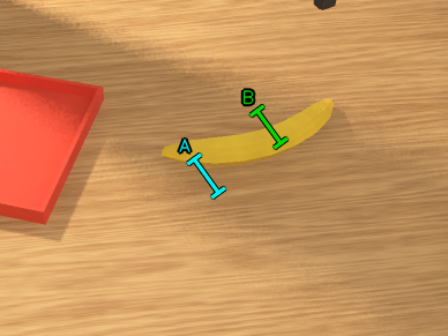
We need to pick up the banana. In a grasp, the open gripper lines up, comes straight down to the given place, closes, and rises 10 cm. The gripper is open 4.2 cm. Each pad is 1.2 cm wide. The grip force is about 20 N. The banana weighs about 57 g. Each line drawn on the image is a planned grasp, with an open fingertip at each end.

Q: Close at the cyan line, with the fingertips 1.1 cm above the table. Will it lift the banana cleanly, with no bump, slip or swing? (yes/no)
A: no
